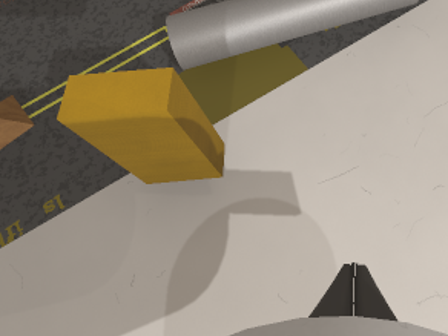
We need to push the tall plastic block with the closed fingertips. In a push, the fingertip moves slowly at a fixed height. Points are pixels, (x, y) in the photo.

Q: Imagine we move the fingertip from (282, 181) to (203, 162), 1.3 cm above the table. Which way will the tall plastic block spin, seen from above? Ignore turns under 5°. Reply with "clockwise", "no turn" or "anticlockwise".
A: no turn
